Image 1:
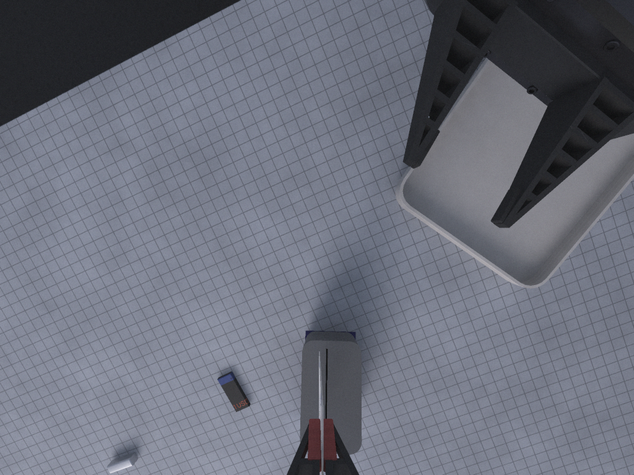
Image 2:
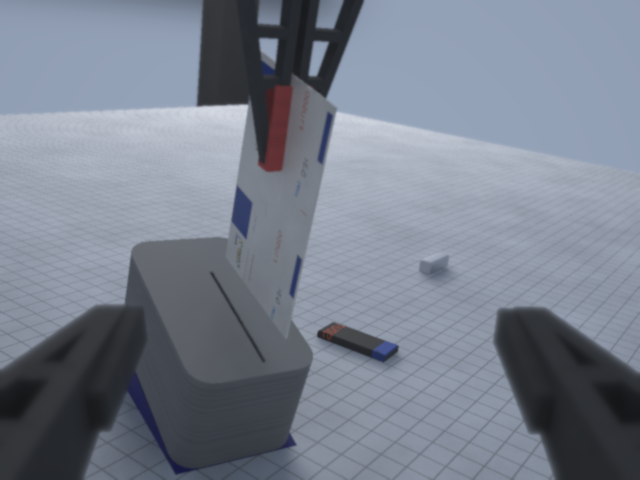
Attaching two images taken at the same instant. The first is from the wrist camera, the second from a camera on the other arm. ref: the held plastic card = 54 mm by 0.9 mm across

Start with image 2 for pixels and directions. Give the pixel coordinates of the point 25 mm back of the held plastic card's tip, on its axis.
(264, 238)
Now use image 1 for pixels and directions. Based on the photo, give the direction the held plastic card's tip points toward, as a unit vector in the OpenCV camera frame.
[0.00, 0.10, 1.00]
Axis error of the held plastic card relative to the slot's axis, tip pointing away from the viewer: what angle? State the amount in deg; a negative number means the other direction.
-2
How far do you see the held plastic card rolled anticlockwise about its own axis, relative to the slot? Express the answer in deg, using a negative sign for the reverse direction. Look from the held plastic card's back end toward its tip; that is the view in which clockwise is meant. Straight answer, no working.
1
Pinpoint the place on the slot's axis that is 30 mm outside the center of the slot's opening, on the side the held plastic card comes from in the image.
(327, 399)
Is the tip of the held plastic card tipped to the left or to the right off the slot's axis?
Left
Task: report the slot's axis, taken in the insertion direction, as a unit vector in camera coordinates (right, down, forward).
[0.03, 0.14, 0.99]
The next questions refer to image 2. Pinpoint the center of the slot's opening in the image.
(235, 313)
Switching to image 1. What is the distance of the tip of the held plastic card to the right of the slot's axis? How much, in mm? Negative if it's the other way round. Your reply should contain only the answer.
-6
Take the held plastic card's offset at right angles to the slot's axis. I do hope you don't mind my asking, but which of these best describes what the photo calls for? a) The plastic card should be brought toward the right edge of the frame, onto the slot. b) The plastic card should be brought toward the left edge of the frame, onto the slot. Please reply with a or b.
a
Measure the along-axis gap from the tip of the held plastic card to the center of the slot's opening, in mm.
8 mm
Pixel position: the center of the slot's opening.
(326, 383)
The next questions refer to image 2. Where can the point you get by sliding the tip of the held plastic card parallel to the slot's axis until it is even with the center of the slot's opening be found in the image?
(249, 312)
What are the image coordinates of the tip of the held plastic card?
(254, 295)
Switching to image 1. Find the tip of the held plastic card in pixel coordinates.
(319, 386)
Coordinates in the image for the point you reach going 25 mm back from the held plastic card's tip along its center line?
(320, 402)
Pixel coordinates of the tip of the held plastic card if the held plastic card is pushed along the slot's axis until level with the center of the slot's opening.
(319, 382)
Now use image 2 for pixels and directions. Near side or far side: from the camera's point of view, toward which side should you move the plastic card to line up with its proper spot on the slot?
Near side
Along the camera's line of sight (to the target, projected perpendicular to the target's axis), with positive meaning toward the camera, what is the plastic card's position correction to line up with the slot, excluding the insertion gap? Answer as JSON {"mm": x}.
{"mm": 3}
